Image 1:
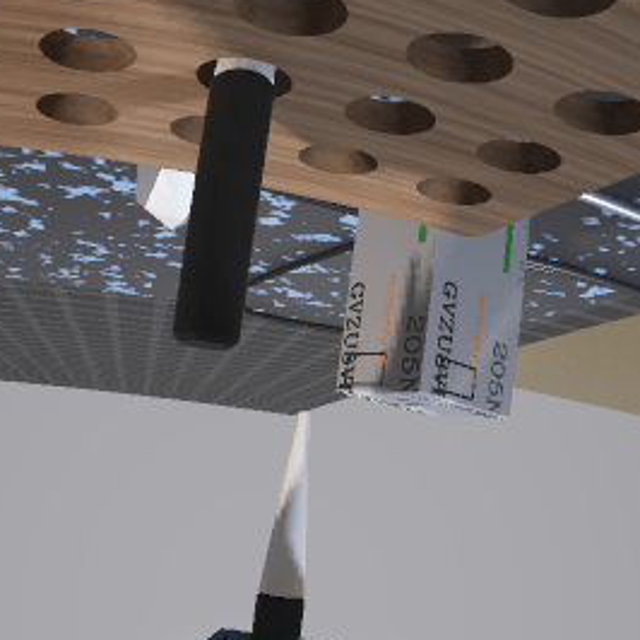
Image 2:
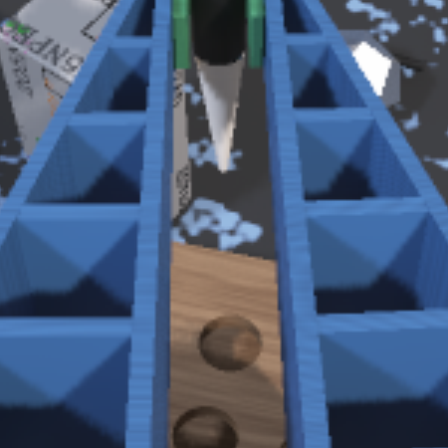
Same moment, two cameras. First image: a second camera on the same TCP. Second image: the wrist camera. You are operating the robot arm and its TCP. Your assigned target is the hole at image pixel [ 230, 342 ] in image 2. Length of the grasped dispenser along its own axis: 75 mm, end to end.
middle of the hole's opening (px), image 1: [338, 160]
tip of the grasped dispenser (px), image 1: [304, 412]
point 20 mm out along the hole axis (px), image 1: [324, 266]
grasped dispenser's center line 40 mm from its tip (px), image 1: [277, 621]
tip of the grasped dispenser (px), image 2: [223, 168]
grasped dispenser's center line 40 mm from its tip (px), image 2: [218, 24]
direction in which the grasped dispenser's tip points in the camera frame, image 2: [0.00, 0.71, 0.71]
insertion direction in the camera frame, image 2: [0.00, 0.68, 0.73]
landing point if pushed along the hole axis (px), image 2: [225, 276]
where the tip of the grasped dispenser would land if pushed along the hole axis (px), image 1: [332, 191]

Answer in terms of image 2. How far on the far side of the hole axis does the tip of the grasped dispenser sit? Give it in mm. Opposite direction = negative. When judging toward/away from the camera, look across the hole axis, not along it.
17

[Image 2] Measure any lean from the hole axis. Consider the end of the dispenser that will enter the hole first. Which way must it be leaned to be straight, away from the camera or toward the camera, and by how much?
Away from the camera, 2.2°

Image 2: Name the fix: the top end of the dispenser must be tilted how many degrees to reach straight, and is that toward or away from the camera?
2.2 degrees toward the camera

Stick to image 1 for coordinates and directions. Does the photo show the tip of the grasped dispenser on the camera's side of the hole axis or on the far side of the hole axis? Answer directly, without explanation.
far side

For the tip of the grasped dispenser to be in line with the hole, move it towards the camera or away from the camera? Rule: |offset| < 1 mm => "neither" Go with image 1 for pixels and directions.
towards
